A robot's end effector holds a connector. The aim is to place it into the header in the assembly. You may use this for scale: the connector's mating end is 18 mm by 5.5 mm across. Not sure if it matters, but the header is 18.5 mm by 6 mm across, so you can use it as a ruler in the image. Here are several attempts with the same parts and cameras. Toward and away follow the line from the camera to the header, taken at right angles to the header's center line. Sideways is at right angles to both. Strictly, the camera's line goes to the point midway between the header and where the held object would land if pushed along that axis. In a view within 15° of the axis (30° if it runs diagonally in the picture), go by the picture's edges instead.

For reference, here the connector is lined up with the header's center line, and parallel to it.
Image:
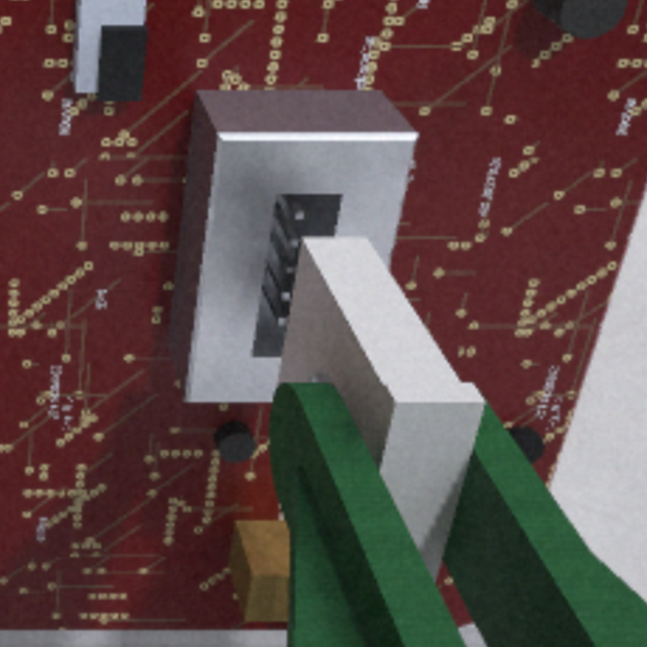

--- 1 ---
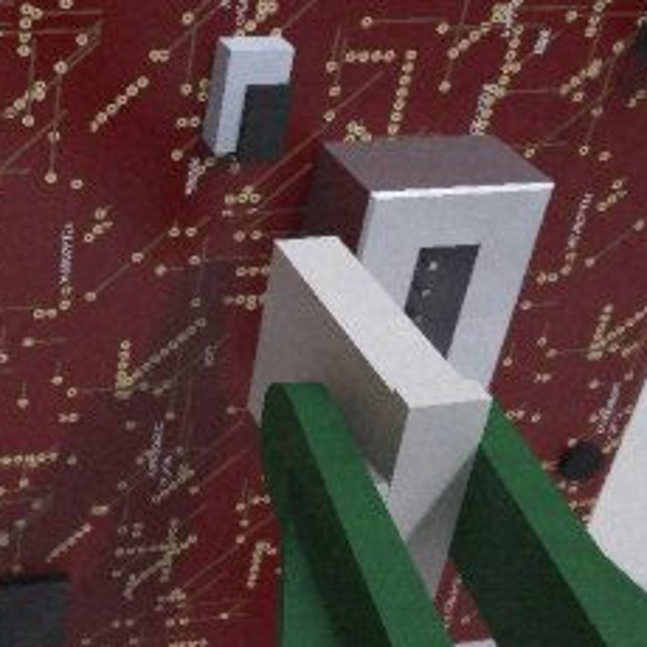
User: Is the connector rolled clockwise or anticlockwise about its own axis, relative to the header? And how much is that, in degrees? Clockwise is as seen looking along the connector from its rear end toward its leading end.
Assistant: Anticlockwise, 2 degrees
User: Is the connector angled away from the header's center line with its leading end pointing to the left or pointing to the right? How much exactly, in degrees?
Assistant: 0 degrees
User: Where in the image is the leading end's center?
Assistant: (288, 322)

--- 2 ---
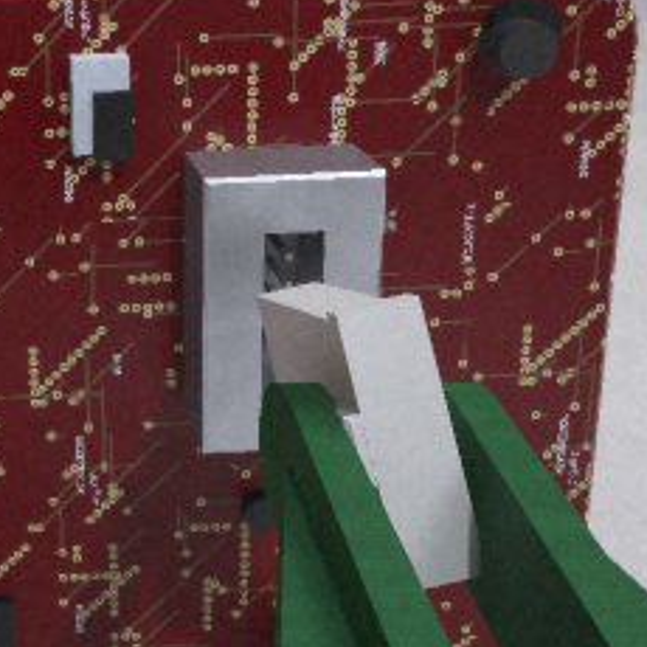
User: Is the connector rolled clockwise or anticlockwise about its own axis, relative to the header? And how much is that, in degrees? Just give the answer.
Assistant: Anticlockwise, 10 degrees
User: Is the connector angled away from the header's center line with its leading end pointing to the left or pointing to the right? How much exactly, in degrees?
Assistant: 0 degrees
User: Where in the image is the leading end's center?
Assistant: (308, 387)

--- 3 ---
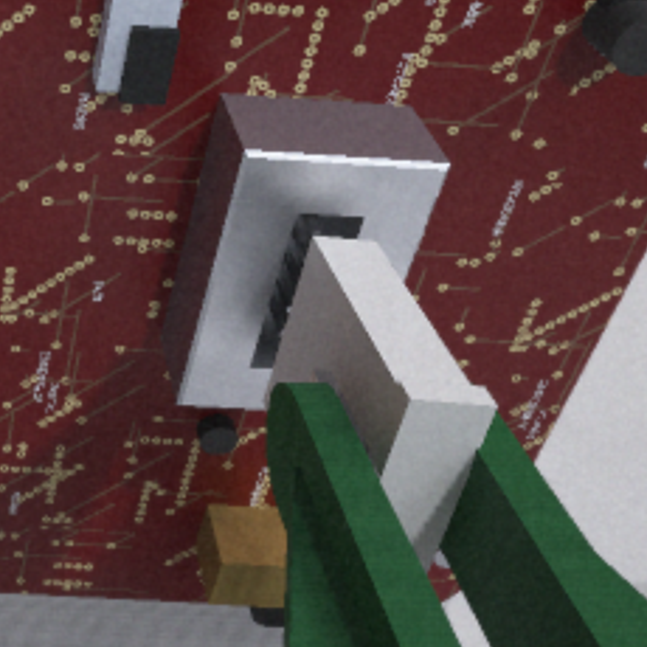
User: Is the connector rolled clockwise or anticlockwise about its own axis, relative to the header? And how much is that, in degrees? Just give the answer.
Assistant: Clockwise, 2 degrees
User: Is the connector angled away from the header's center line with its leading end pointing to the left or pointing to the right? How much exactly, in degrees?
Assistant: Left, 3 degrees
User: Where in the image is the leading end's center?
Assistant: (316, 322)

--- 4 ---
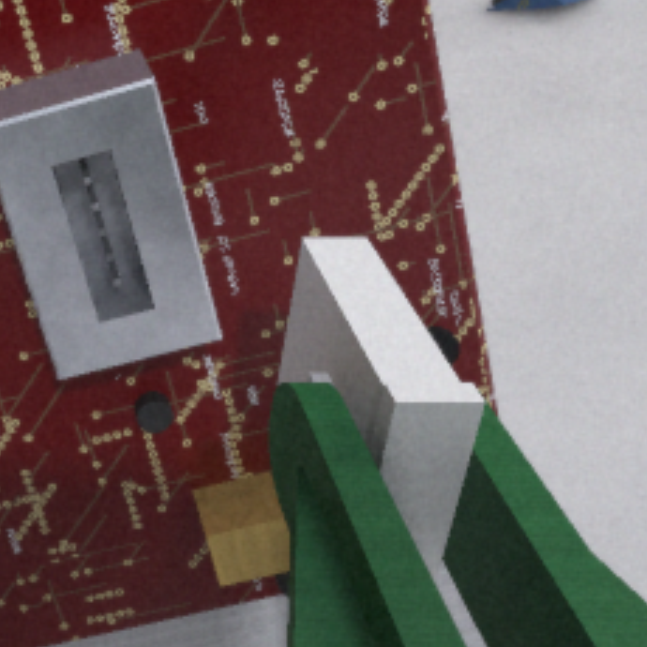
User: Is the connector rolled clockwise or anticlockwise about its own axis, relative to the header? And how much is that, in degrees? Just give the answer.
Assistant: Clockwise, 18 degrees
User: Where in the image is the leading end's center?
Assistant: (317, 322)

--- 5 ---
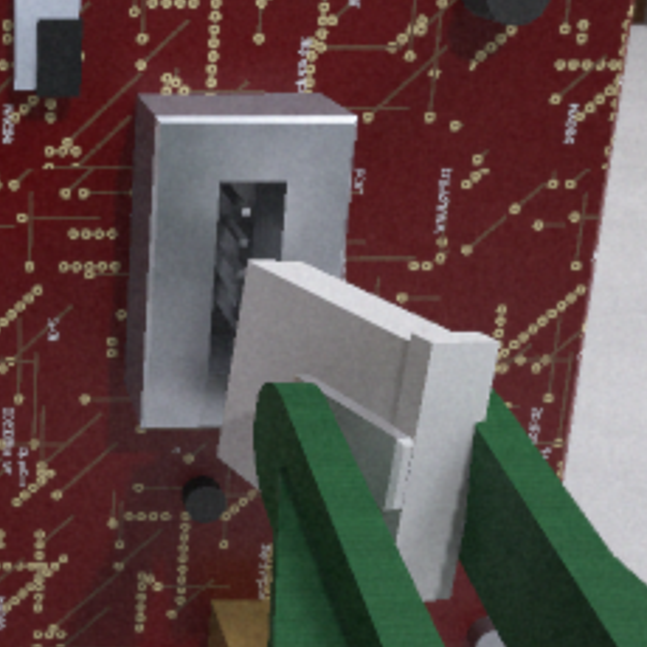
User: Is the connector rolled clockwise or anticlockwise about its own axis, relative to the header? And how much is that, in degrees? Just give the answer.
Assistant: Clockwise, 7 degrees
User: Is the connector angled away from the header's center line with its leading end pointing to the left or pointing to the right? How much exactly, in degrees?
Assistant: Left, 19 degrees
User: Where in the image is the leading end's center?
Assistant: (256, 357)

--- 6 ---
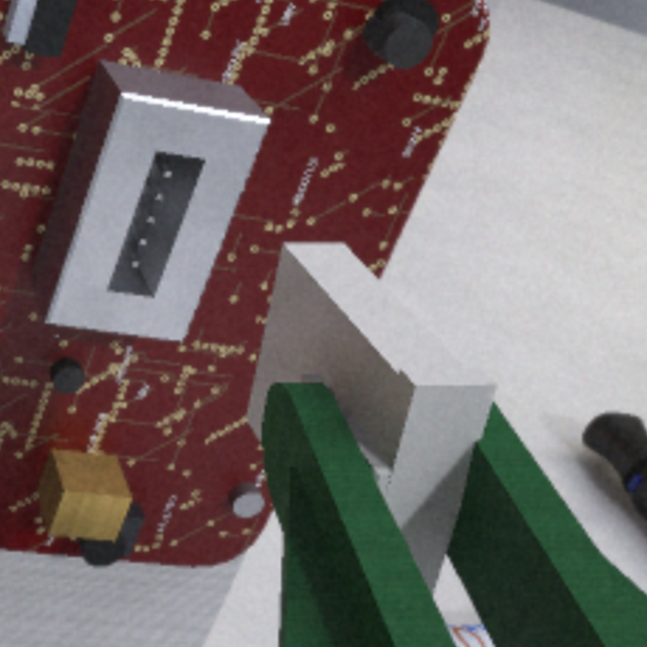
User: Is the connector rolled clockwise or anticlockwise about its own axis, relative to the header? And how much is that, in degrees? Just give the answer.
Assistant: Anticlockwise, 9 degrees
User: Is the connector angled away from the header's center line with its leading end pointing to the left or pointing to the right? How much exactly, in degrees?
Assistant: Left, 2 degrees
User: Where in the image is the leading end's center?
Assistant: (291, 331)

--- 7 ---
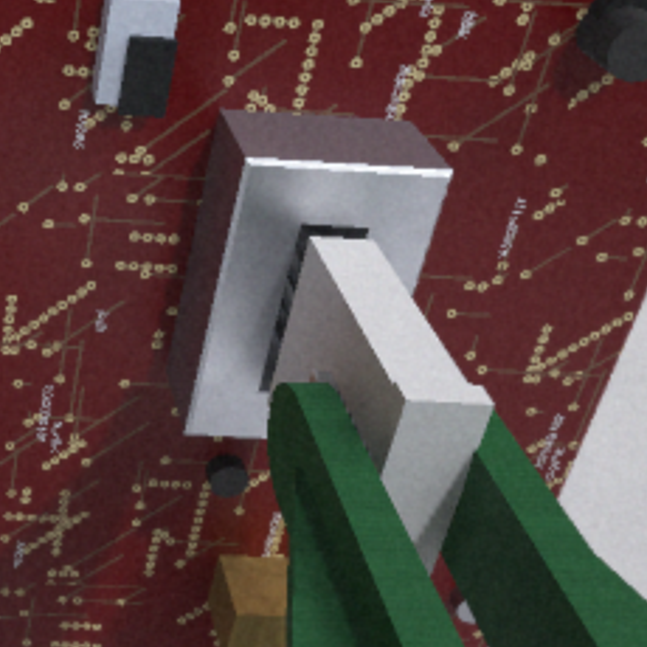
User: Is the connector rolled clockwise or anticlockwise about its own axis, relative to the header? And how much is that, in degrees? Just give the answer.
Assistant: 0 degrees
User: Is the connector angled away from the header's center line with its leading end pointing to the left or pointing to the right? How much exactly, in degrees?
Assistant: 0 degrees
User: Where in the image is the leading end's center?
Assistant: (317, 322)
